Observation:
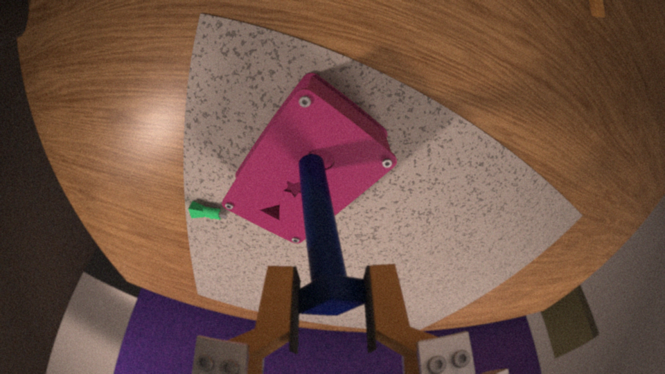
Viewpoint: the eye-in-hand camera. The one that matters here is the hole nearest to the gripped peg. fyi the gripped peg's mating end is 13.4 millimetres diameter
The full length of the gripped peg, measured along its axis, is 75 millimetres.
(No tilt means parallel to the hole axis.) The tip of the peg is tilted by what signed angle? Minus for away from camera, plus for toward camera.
+5°
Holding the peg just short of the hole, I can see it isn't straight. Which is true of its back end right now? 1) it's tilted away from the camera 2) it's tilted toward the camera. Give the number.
1
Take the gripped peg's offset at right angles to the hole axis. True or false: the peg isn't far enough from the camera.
False
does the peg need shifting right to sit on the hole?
yes
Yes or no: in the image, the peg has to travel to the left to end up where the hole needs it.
No
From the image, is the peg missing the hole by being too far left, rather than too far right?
Yes
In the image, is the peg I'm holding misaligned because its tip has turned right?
No
